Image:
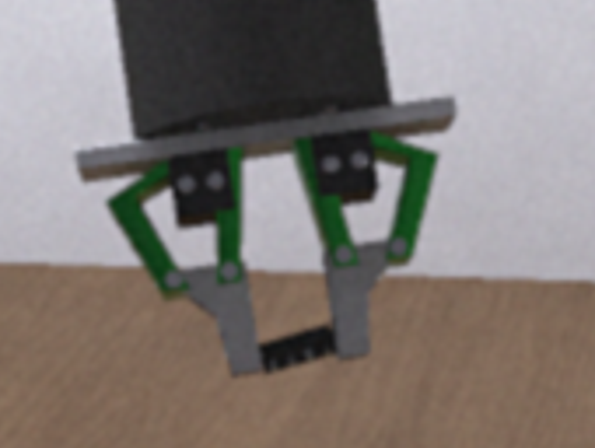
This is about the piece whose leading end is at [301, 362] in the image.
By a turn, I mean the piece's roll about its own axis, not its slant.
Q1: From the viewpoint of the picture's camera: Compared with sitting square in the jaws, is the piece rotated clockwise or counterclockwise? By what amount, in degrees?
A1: counterclockwise, 8°

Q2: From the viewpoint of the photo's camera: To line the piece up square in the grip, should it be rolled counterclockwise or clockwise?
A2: clockwise
